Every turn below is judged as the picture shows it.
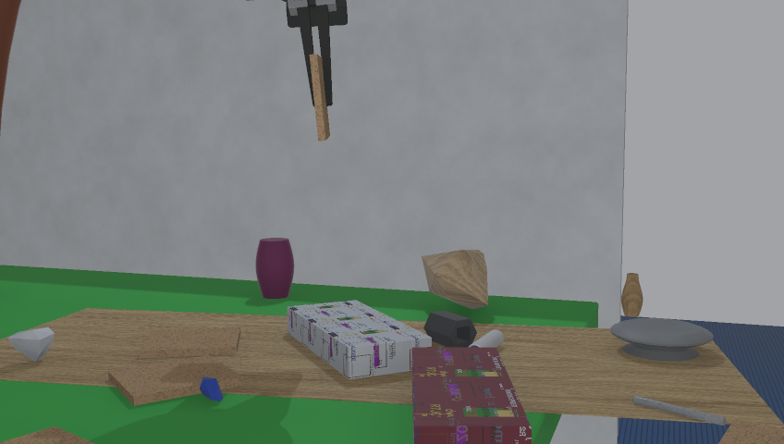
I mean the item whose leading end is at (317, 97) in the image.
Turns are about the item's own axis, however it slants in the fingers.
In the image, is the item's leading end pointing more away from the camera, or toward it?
Toward

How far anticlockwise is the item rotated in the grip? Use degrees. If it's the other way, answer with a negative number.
-1
